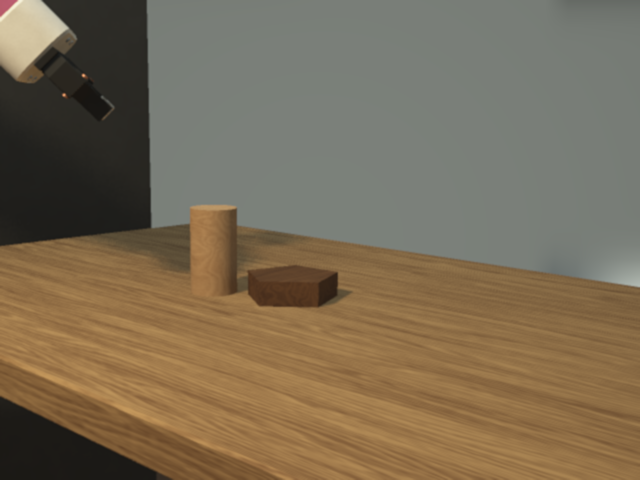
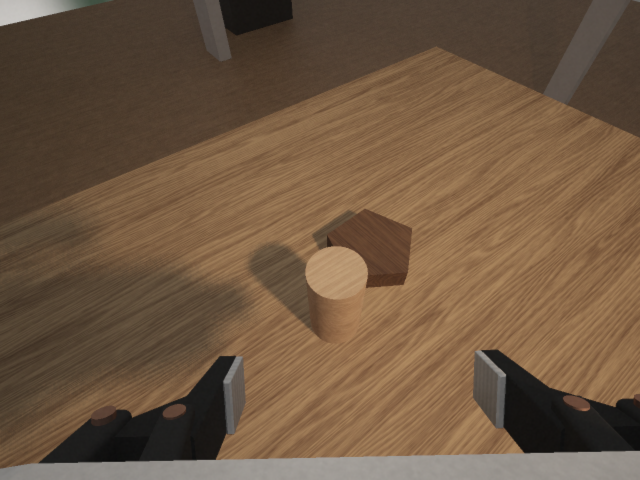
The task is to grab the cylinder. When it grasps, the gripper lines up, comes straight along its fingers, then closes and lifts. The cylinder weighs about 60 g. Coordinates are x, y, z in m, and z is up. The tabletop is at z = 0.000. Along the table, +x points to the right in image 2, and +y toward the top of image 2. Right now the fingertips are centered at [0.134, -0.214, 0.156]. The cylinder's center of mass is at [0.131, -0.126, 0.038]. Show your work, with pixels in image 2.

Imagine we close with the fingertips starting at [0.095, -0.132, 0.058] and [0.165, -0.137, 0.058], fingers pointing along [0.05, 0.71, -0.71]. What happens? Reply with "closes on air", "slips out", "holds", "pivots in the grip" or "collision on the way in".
Open fingertips: [284, 293] and [387, 298]
Their height above the table: 0.058 m
Way in: clear.
The fingers overlap it by 0.021 m from their tips.
Width at the pads: 0.039 m
Once gripped, the pads press on it about 10° from head-on.
Weight: about 60 g
Center of mass: [335, 298]
The pads can hold that.
Answer: holds
